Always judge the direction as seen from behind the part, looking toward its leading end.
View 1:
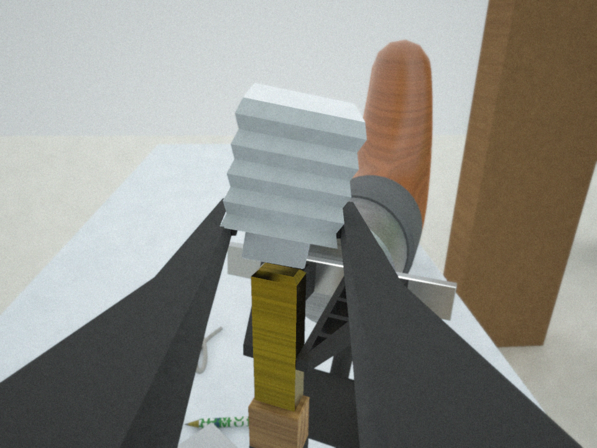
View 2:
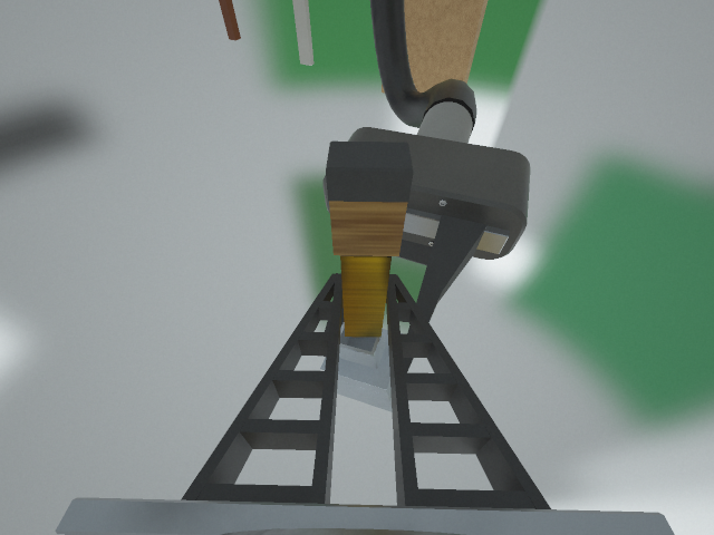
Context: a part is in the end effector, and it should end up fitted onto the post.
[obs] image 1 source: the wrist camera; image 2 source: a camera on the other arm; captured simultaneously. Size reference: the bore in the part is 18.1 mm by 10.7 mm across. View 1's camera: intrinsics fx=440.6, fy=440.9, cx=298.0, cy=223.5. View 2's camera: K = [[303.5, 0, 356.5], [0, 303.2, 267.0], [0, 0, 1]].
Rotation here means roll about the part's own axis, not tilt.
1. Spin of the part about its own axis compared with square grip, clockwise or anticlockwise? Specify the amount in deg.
0°

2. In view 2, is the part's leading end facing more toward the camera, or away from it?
Toward
